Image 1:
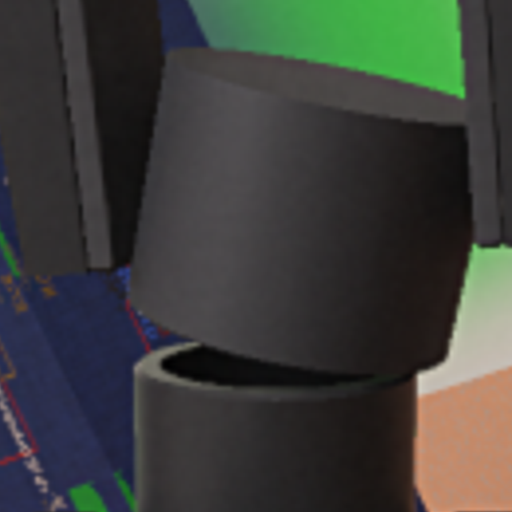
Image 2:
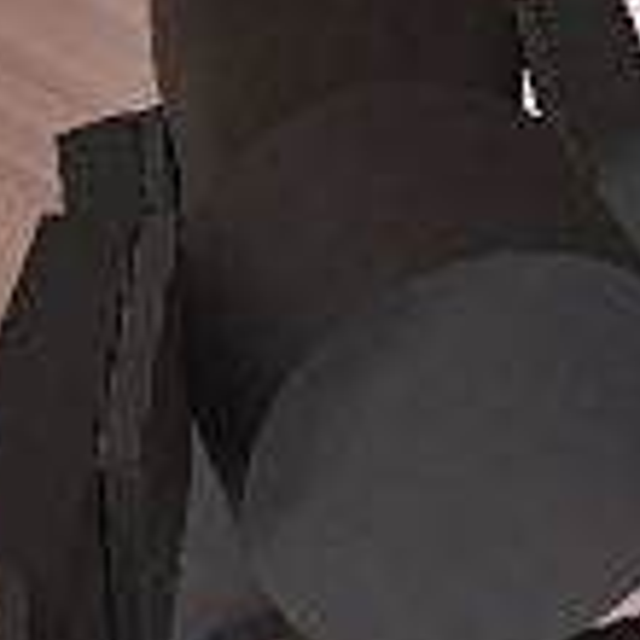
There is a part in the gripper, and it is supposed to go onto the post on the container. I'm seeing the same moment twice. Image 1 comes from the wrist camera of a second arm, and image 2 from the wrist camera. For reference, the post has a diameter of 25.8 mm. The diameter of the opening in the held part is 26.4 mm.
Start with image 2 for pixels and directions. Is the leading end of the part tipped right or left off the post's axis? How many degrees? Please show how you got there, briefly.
Leading end at [384, 281]
20 mm back along its center line: [477, 450]
If it were straight, that would be at [413, 456]
The difference has a component of 64.3 px right
At about 16.72 px/mm, that's 64.3 / 16.72 = 3.8 mm
Its rear end leans asin(3.8 / 20) = 11° that way, so its leading end points left
So: Left, 11 degrees

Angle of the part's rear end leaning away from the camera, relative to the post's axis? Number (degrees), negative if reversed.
+2

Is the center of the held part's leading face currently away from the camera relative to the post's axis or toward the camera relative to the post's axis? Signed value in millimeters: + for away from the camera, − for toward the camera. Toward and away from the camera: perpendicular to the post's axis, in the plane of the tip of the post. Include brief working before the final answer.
Image 2: leading end at [384, 281], post at [378, 297]
Image 1: leading end at [287, 324], post at [275, 362]
Let g be the gap along the axis, d the offset away from image 2's camera, and s the offset to the right in image 2
s ≈ 0.6 mm
In image 2 it looks -1.0 mm out along the axis: 0.53 g + 0.85 d = -1.0
In image 1 it looks 3.5 mm out along the axis: 0.98 g - 0.21 d - 0.03 s = 3.5
Solving: g = 2.9 mm, d = -3.0 mm
So: -3.0
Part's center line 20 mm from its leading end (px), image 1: [329, 108]
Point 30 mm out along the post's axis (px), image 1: [275, 23]
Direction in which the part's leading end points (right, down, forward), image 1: [-0.18, 0.93, 0.32]
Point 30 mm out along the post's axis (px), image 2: [421, 570]
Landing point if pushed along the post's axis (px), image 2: [380, 258]
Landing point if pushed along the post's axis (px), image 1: [287, 356]

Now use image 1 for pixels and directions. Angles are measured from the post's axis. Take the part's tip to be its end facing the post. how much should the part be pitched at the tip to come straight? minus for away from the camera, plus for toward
+4°

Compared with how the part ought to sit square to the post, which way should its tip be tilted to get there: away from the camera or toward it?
Toward it
